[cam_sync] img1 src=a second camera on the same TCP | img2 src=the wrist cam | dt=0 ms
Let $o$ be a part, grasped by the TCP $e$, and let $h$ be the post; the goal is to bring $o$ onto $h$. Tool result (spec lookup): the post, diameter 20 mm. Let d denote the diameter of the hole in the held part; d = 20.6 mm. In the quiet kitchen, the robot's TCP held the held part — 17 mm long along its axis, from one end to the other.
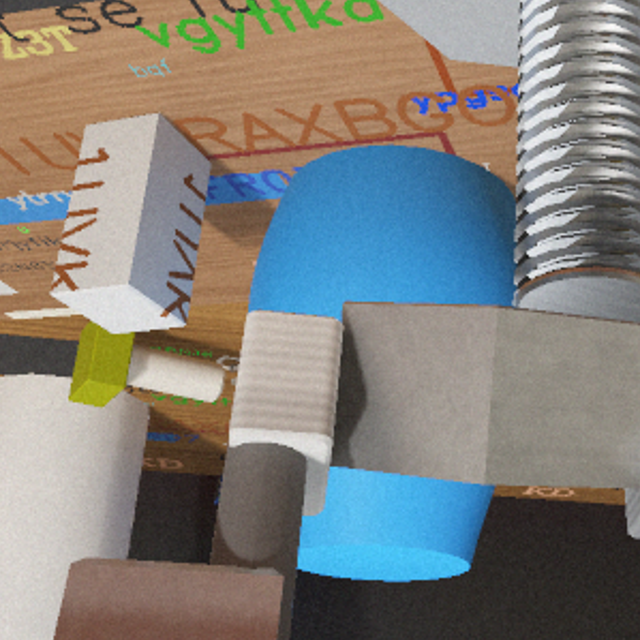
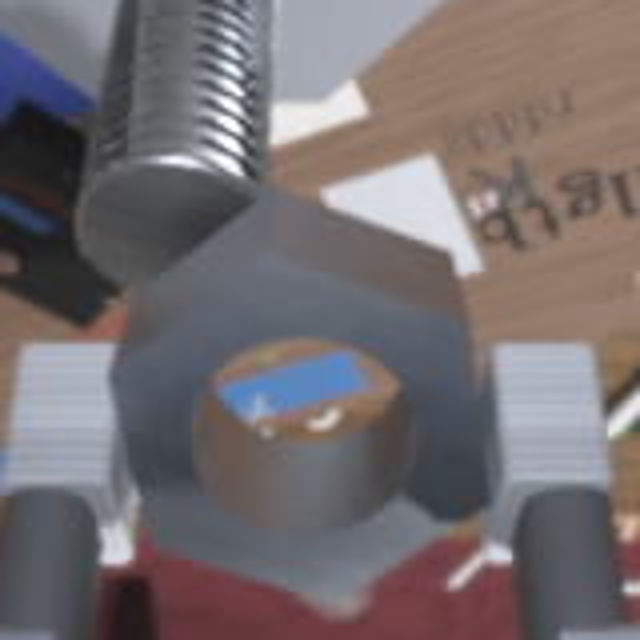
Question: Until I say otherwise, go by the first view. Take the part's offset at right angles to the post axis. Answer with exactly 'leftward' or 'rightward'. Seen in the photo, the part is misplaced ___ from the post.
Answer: leftward
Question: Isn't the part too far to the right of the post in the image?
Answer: No
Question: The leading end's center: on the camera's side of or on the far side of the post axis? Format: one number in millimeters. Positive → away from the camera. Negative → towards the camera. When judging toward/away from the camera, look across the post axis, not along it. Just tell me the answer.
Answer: -12.9
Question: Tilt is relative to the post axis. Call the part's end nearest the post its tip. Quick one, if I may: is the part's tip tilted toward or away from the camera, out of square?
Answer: Toward
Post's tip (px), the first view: [591, 308]
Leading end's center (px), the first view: [496, 318]
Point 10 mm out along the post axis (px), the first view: [592, 383]
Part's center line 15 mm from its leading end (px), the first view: [486, 452]
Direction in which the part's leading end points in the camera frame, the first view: [0.07, -0.99, 0.08]
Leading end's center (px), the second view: [306, 355]
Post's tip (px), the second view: [170, 234]
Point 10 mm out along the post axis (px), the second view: [161, 304]
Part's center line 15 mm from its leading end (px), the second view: [304, 429]
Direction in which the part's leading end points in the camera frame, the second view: [0.00, -0.43, 0.90]
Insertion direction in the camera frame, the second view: [0.00, -0.71, 0.71]
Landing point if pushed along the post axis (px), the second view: [306, 307]
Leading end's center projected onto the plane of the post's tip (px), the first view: [498, 261]
